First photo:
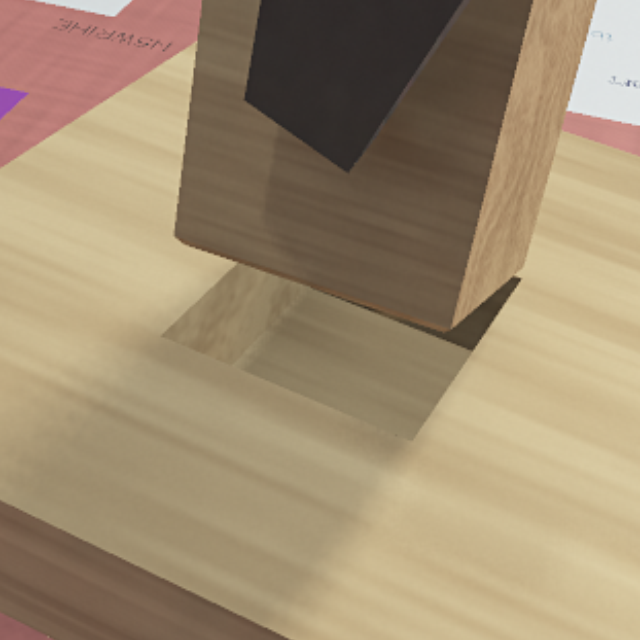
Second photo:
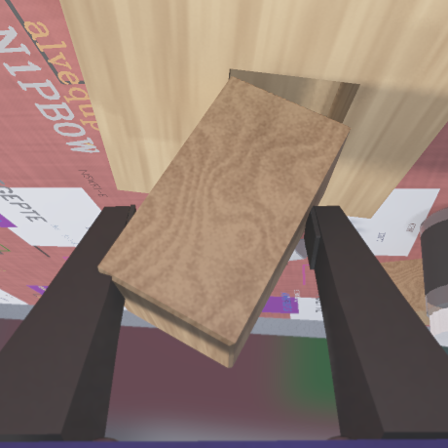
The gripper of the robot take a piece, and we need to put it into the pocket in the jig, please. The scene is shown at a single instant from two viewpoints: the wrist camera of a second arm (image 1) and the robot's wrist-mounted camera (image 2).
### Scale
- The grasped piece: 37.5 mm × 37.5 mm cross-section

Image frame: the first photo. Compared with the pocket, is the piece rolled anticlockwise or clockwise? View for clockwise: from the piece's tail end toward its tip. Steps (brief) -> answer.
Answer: Across its tip, its midline runs from [251, 222] to [483, 298]
Matched to the pocket, that would run from [255, 221] to [481, 300]
So it's rolled about 3° anticlockwise
Answer: anticlockwise
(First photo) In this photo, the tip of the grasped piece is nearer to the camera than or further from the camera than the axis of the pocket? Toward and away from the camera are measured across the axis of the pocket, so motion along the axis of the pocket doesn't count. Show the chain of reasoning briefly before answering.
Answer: The first photo: tip at [365, 259], pocket at [352, 305]
The second photo: tip at [283, 137], pocket at [283, 117]
Let g be the gap along the axis, d the offset away from the first photo's camera, and s the offset to the right in the first photo
s ≈ 1.5 mm
In the first photo it looks 6.4 mm out along the axis: 0.75 g + 0.66 d = 6.4
In the second photo it looks 0.2 mm across the axis (right is positive): -0.94 d - 0.33 s = 0.2
Solving: g = 9.2 mm, d = -0.7 mm
Answer: nearer
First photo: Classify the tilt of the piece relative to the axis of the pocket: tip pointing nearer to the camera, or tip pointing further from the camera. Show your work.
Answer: If it were straight, the piece would be seen about 52° from end-on
It's seen about 74° from end-on
Its tail end leans 74 - 52 = 22° further from the camera, so its tip points nearer to the camera
Answer: nearer
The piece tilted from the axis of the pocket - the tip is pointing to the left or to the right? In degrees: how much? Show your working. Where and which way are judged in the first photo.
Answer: Tip at [365, 259]
20 mm back along its center line: [394, 116]
If it were straight, that would be at [370, 133]
The difference has a component of 23.9 px to the right
At about 7.83 px/mm, that's 23.9 / 7.83 = 3.1 mm
Its tail end leans asin(3.1 / 20) = 9° that way, so its tip points to the left
Answer: left, 9°
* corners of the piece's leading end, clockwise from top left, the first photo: [183, 244], [305, 205], [514, 272], [443, 332]
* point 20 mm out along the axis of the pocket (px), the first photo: [356, 191]
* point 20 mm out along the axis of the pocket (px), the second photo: [280, 169]
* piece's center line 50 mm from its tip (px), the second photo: [205, 267]
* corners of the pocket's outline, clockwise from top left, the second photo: [229, 68], [360, 84], [326, 156], [222, 144]
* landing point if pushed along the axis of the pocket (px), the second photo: [284, 114]
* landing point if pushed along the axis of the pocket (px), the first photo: [362, 309]
